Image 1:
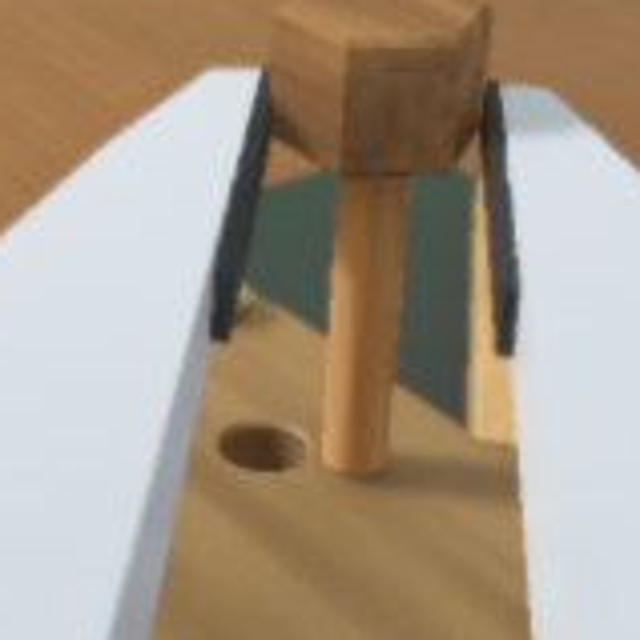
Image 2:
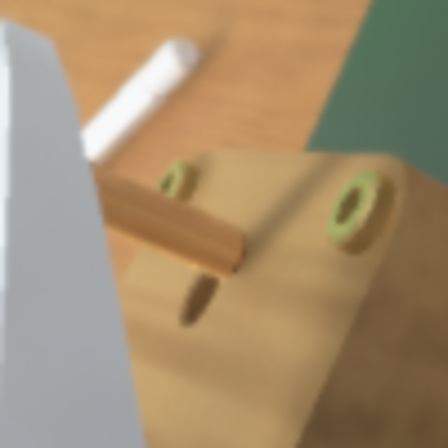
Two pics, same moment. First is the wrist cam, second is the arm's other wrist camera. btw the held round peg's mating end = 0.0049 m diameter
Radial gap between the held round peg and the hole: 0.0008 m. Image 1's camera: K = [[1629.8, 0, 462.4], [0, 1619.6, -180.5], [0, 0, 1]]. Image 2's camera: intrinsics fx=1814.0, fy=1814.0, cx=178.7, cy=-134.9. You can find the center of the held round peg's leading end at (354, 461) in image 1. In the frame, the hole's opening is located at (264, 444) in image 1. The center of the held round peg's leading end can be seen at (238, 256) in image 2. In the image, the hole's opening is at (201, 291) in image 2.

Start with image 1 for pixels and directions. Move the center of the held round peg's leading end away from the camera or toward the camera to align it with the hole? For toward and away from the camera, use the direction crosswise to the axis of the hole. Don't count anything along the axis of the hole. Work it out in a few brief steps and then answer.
Image 1: leading end at (354, 461), hole at (264, 444)
Image 2: leading end at (238, 256), hole at (201, 291)
Let g be the gap along the axis, d the offset away from image 1's camera, and s the offset to the right in image 1
s ≈ 6.8 mm
In image 1 it looks -0.7 mm out along the axis: 0.86 g + 0.51 d - 0.02 s = -0.7
In image 2 it looks -4.3 mm across the axis (down is positive): -0.61 d - 0.79 s = -4.3
Solving: g = 0.4 mm, d = -1.8 mm
Answer: away
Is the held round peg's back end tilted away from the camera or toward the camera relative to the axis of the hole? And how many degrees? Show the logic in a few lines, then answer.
Leading end at (354, 461)
30 mm back along its center line: (379, 88)
If it were straight, that would be at (401, 75)
The difference has a component of 12.7 px toward the camera
At about 4.59 px/mm, that's 12.7 / 4.59 = 2.8 mm
Its back end leans asin(2.8 / 30) = 5° that way, so its leading end points away from the camera
Answer: toward, 5 degrees
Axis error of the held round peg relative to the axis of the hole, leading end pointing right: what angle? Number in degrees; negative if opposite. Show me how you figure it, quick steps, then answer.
Leading end at (354, 461)
30 mm back along its center line: (379, 88)
If it were straight, that would be at (401, 75)
The difference has a component of 20.4 px left
At about 14.29 px/mm, that's 20.4 / 14.29 = 1.4 mm
Its back end leans asin(1.4 / 30) = 3° that way, so its leading end points right
Answer: +3
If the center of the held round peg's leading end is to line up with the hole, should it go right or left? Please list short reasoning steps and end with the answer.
Leading end at (354, 461), hole at (264, 444)
Gap along the axis ≈ 0.3 mm
Pushed straight in, it lands at (354, 465)
Its miss has a component of 91.6 px right
Scale that way ≈ 13.49 px/mm
Offset = 91.6 / 13.49 = 6.8 mm
Answer: left
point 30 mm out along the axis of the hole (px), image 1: (306, 62)
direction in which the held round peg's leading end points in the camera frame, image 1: [-0.07, 0.97, 0.25]
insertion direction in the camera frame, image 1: [-0.12, 0.98, 0.16]
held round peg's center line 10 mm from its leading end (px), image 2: (141, 214)
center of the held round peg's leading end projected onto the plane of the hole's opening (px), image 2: (241, 257)
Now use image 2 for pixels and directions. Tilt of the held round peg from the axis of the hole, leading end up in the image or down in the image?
up
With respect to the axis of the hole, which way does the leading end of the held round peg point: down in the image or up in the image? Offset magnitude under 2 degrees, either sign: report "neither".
up
